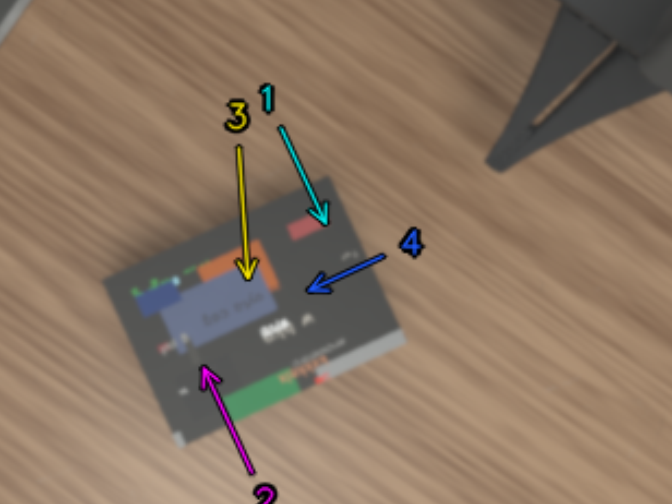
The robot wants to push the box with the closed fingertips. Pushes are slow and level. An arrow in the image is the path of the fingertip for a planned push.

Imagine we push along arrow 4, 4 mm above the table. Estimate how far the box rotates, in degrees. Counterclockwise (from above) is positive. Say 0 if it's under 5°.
0
